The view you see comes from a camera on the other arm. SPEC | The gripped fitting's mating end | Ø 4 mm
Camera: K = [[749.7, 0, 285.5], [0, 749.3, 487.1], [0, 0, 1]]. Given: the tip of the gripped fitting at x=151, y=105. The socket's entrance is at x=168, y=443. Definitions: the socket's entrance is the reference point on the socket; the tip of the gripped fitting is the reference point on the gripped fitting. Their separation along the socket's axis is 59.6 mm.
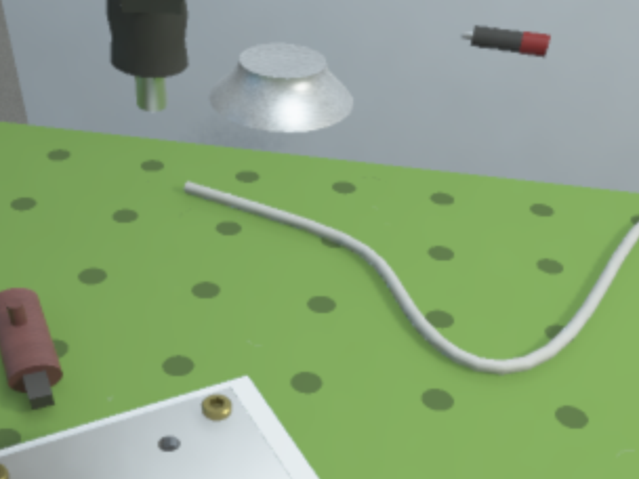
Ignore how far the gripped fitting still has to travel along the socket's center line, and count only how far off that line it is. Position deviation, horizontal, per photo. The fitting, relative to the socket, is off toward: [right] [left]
Right
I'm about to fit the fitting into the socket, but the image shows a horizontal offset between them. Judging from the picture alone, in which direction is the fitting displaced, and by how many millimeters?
Right, 2.7 mm.
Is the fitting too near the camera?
No
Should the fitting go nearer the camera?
Yes
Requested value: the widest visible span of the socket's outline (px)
23 px
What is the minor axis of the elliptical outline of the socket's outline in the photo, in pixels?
16 px
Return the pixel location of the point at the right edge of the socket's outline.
x=180, y=442
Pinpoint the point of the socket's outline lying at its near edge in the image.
x=169, y=452
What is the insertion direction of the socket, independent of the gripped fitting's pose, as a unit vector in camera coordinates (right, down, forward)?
[-0.04, 0.64, 0.76]
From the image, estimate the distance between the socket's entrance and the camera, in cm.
14.3 cm
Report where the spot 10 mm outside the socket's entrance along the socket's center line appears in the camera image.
x=164, y=405
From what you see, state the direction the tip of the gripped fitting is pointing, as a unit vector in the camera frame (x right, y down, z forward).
[-0.09, 0.63, 0.78]
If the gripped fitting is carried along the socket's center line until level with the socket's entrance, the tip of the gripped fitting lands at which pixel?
x=181, y=423
